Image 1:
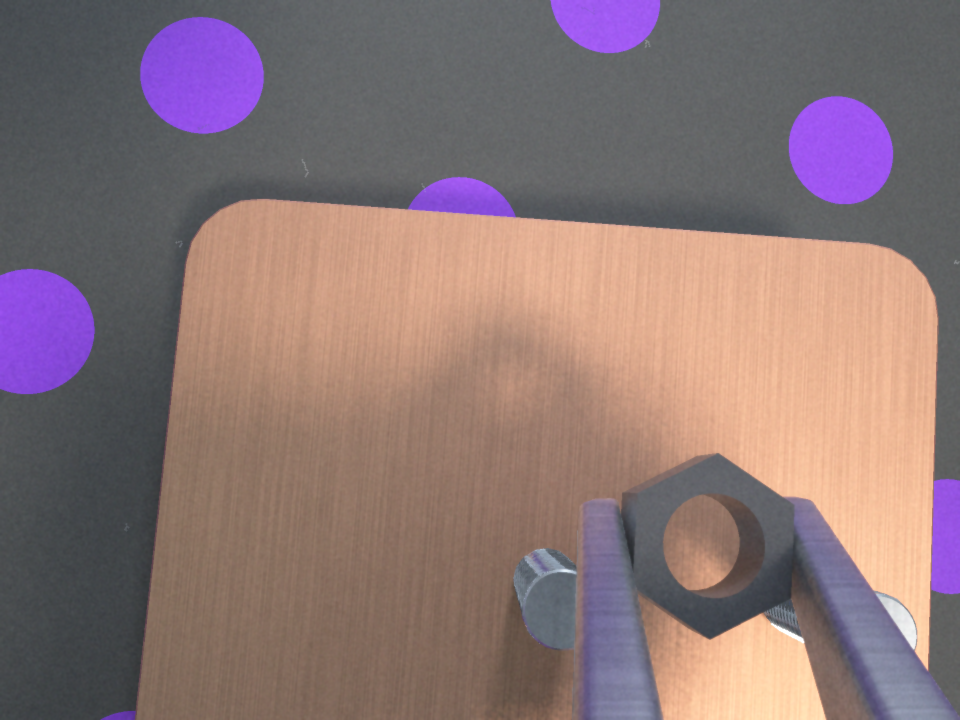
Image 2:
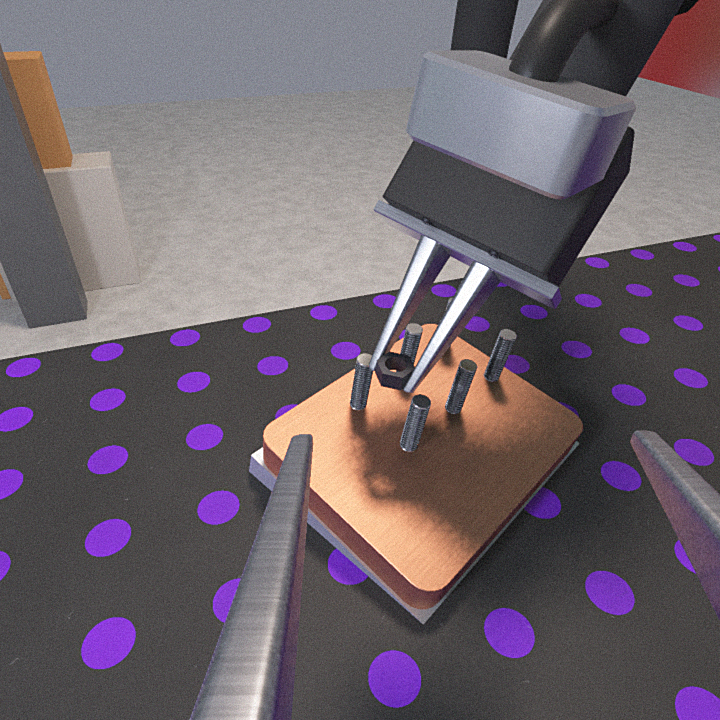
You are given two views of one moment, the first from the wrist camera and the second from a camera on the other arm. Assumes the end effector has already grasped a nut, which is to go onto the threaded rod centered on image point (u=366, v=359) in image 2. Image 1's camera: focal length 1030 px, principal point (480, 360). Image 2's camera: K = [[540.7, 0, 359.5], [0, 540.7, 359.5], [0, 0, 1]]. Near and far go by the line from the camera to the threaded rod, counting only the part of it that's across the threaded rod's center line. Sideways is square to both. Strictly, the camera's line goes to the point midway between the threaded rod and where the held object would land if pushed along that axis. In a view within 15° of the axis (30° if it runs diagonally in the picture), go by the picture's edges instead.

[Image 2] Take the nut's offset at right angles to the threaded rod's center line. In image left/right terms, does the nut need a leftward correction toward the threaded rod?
Yes

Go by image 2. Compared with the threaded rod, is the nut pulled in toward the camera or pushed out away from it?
Pulled in

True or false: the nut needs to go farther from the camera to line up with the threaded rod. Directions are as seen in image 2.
True

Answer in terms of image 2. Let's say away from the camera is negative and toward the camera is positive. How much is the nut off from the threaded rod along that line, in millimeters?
+22.5 mm

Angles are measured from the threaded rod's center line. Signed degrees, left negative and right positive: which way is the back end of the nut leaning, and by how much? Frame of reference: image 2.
-3.2°

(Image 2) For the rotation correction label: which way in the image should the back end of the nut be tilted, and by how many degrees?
Right, 3.2°

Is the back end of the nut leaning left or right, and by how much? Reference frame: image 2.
Left, 3.2°
